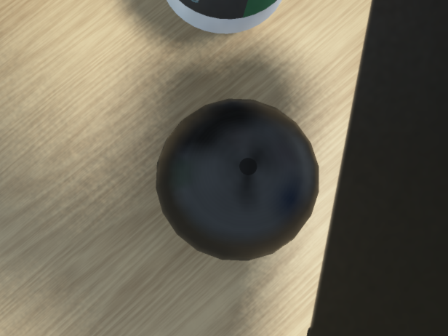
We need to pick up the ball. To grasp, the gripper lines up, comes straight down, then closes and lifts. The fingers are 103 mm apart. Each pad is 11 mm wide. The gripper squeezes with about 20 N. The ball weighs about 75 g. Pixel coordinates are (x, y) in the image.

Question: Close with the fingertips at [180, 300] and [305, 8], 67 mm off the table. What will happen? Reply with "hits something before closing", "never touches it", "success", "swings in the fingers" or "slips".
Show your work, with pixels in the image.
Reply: Way in: clear.
Between the pads: nothing. They close 4 mm short of it.
Answer: never touches it
